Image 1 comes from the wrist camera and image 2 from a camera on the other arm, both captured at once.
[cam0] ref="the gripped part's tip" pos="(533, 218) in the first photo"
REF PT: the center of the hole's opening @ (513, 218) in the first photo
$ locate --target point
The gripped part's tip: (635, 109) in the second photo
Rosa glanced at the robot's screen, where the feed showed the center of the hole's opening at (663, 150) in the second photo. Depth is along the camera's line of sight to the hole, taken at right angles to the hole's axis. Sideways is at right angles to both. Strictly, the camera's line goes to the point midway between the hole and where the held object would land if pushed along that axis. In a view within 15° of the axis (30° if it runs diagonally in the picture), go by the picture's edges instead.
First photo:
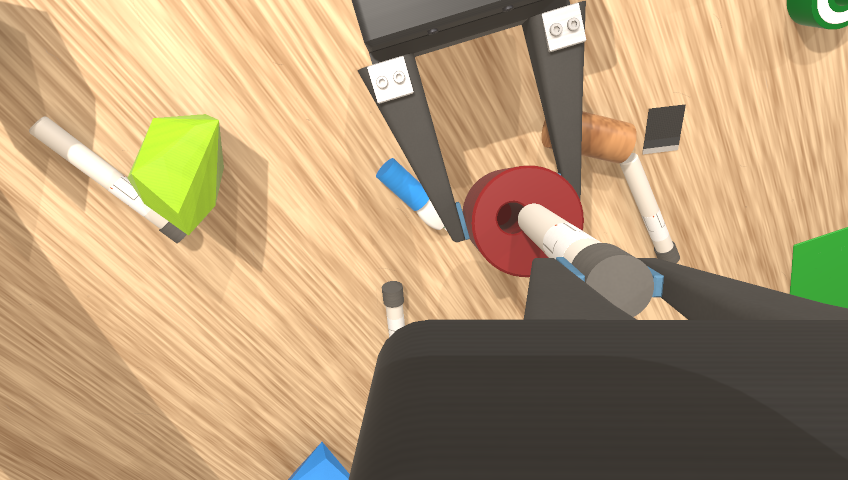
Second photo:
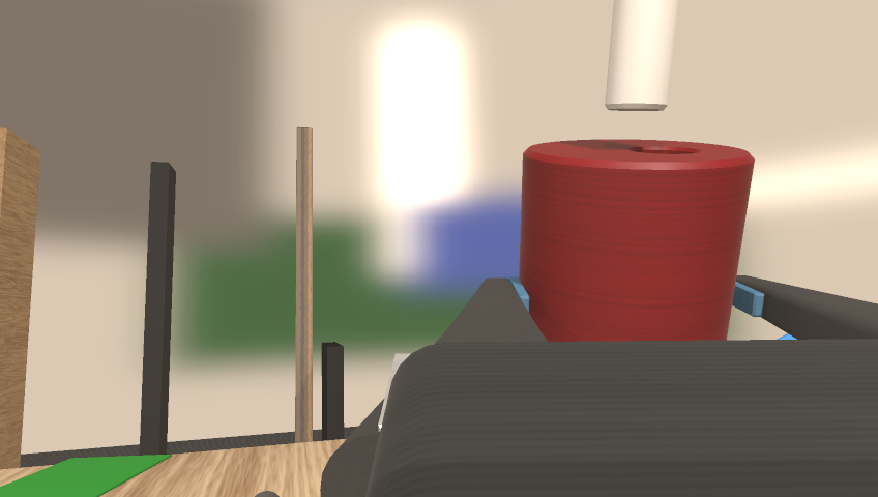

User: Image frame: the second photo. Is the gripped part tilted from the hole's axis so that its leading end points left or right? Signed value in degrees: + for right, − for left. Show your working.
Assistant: Leading end at (635, 109)
20 mm back along its center line: (644, 13)
If it were straight, that would be at (643, 12)
The difference has a component of 0.6 px right
At about 5.02 px/mm, that's 0.6 / 5.02 = 0.1 mm
Its rear end leans asin(0.1 / 20) = 0° that way
Answer: 0
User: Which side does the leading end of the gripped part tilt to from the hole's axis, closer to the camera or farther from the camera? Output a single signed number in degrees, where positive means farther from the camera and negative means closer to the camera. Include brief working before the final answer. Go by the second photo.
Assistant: If it were straight, the gripped part would be seen about 88° from end-on
It's seen about 93° from end-on
Its rear end leans 93 - 88 = 5° farther from the camera, so its leading end points closer to the camera
Answer: -5
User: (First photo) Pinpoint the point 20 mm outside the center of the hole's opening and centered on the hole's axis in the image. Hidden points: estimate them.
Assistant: (521, 221)
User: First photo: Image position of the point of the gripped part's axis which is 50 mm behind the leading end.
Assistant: (562, 242)
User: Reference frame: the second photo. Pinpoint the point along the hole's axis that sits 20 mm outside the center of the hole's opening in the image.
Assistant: (674, 55)
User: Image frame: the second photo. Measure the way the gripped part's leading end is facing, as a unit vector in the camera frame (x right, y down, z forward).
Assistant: [-0.02, 0.98, 0.21]
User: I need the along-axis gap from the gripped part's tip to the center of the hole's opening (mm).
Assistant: 8.8 mm
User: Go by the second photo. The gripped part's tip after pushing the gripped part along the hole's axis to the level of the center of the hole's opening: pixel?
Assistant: (631, 149)
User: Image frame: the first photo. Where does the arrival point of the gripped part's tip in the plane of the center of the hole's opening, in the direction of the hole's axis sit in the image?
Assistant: (528, 217)
